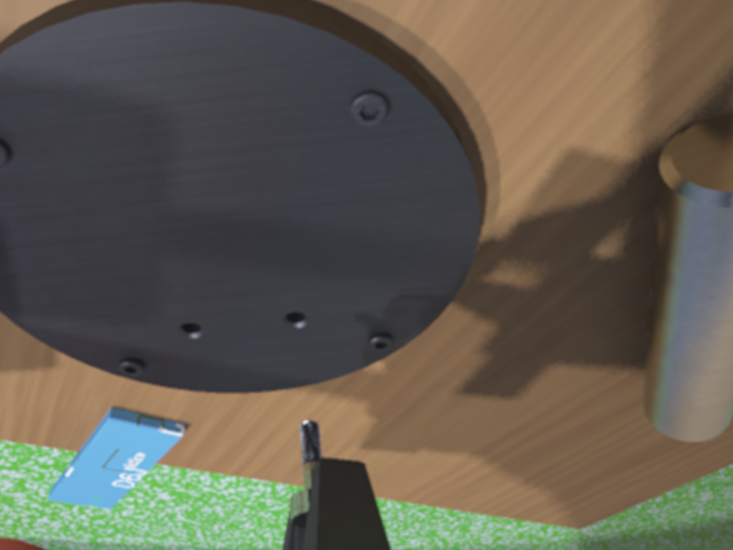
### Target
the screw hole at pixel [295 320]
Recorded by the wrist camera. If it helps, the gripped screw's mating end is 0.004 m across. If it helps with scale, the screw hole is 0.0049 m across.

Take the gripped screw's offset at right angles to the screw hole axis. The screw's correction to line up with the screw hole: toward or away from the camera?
Away

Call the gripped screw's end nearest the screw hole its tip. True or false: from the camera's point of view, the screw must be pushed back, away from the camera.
True

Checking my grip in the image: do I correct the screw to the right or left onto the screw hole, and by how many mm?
Left, 2.4 mm
